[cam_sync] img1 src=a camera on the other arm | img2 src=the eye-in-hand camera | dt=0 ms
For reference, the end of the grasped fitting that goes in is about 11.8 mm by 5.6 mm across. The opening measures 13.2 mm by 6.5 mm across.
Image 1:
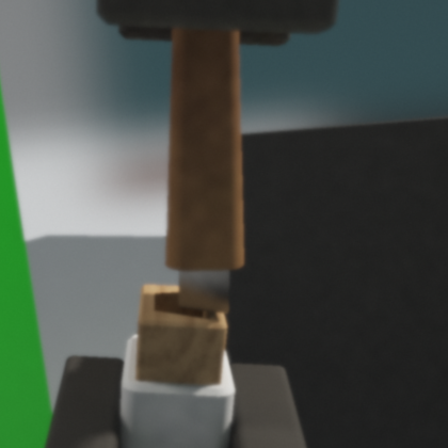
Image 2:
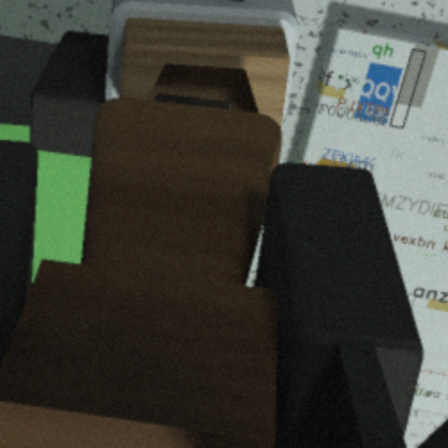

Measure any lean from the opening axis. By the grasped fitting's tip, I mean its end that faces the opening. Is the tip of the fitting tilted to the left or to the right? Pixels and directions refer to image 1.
The tip is tilted to the right.
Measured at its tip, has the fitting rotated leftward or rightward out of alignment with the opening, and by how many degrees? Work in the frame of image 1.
Rightward, 4°
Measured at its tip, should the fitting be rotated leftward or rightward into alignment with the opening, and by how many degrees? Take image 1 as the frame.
Leftward, 4°
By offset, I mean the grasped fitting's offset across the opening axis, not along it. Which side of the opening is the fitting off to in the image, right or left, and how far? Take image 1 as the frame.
Right, 2.5 mm
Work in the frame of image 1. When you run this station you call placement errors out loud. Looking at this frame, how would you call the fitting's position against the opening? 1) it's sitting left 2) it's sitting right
2
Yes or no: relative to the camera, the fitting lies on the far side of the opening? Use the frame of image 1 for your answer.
No
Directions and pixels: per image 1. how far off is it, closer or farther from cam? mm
closer, 0.9 mm
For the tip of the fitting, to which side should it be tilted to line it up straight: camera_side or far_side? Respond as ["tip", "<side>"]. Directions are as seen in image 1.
["tip", "camera_side"]
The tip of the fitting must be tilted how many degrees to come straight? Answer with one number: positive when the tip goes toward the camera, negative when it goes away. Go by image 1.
+6°
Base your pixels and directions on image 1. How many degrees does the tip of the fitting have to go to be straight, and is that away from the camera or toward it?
6°, toward the camera
